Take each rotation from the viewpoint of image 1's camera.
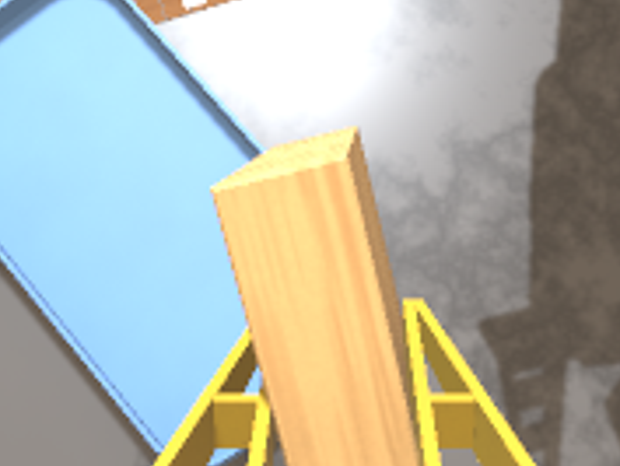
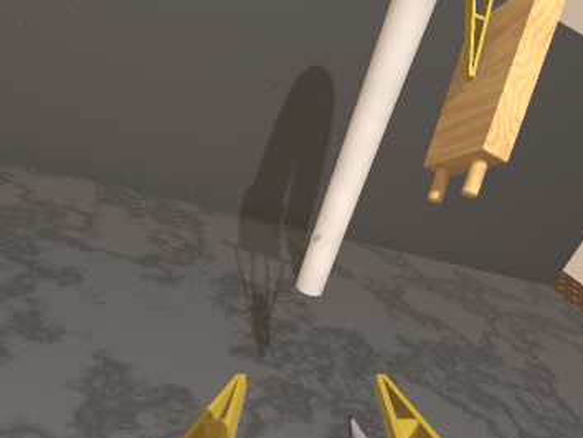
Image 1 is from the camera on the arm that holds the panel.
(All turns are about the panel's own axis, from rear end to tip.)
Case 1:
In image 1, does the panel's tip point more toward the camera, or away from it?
Away
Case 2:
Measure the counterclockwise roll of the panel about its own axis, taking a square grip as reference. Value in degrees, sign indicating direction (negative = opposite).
14
